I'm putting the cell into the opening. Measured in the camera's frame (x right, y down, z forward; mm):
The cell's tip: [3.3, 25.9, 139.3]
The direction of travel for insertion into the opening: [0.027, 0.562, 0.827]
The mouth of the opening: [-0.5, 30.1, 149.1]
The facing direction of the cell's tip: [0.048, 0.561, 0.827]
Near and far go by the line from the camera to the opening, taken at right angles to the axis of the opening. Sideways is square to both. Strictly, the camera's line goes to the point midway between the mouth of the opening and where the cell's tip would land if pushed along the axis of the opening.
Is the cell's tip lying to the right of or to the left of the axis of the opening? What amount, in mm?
Right, 4.0 mm
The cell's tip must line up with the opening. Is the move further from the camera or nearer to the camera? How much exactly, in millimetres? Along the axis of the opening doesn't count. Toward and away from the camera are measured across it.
Further, 2.2 mm
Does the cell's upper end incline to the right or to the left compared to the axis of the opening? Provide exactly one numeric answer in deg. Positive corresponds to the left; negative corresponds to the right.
1
